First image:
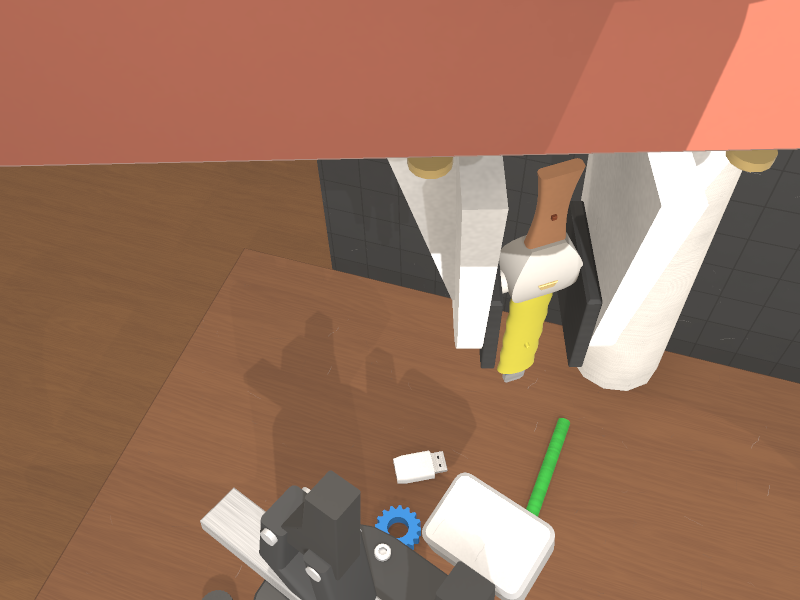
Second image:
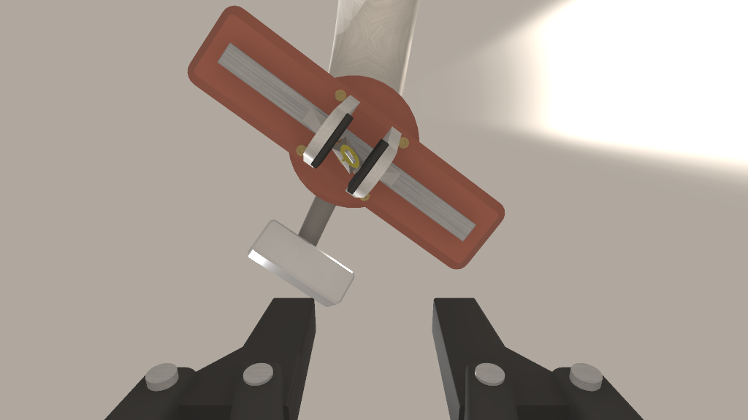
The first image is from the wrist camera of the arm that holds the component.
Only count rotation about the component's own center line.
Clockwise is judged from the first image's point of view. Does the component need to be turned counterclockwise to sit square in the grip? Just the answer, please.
no

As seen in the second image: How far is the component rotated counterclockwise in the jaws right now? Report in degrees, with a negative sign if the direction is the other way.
-18

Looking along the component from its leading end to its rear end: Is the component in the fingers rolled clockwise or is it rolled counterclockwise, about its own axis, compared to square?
clockwise
